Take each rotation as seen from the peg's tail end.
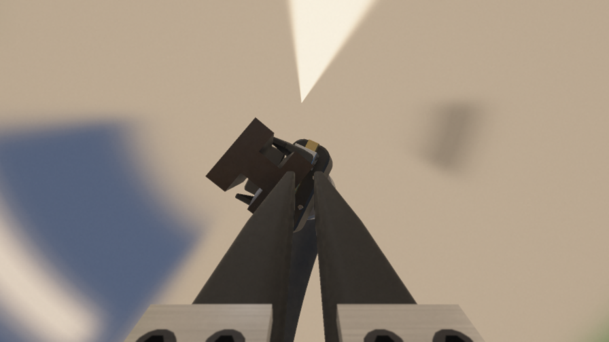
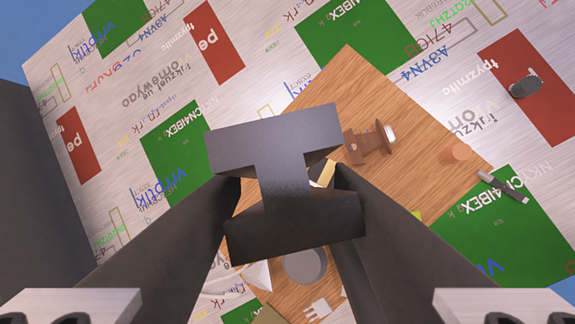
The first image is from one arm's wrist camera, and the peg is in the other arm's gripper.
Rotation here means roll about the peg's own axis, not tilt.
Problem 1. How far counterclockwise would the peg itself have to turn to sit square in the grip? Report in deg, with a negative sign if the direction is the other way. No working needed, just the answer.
-13.0
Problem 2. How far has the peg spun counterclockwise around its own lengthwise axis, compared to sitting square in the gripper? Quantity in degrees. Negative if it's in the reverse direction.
+13.0
